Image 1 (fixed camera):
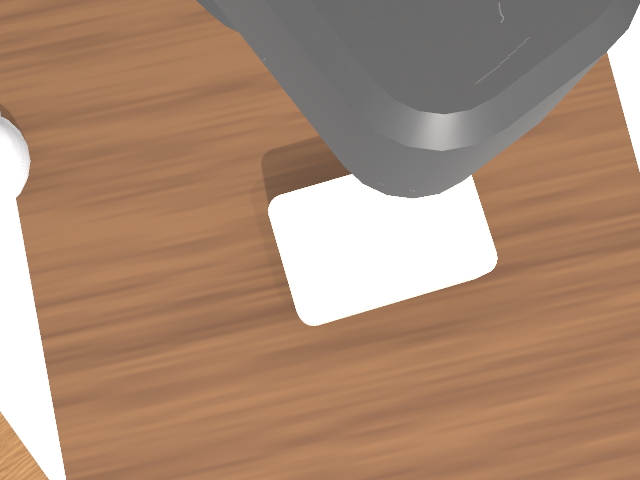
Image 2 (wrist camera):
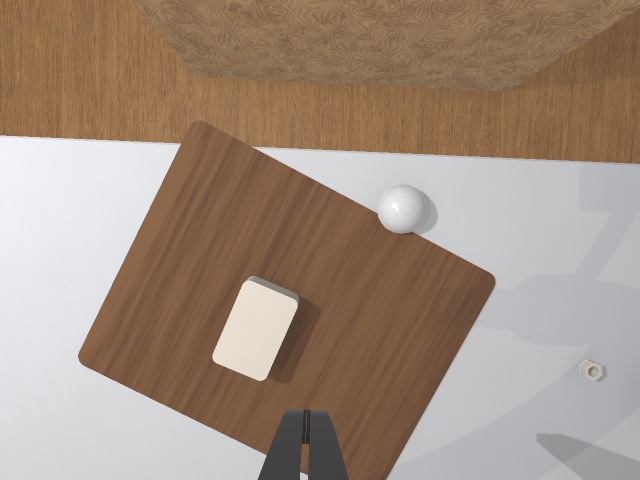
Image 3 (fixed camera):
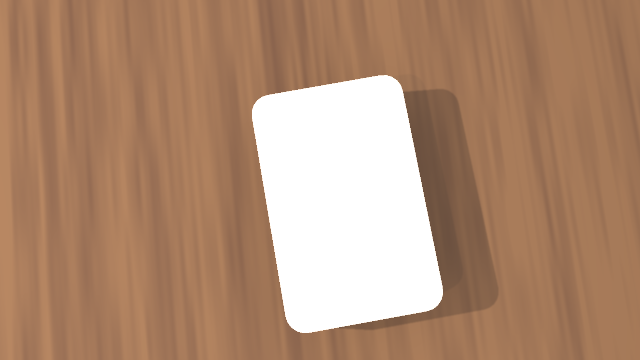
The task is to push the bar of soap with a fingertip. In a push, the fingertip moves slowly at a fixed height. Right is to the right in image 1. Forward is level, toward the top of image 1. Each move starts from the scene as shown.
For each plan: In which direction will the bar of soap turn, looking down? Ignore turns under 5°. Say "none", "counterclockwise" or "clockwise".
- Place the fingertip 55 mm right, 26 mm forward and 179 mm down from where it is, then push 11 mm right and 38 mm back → clockwise
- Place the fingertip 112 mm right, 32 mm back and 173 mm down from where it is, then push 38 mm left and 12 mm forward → counterclockwise
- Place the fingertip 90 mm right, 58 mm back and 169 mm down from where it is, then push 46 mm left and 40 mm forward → counterclockwise
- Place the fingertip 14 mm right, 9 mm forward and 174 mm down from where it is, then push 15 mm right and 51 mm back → counterclockwise
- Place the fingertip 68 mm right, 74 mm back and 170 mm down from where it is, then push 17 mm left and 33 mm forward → none
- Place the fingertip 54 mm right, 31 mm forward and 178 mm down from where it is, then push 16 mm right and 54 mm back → clockwise
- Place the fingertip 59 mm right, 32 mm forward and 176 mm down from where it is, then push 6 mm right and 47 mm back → clockwise
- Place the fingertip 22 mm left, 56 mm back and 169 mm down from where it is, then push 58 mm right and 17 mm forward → counterclockwise
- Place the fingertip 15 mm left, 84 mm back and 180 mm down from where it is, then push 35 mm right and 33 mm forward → none
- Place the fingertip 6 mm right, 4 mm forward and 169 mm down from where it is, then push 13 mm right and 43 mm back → counterclockwise
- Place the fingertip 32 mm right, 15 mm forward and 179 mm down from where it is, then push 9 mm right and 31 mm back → none
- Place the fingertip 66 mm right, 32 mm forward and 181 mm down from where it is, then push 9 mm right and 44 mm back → clockwise
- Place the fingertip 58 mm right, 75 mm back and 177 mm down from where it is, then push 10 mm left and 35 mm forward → none
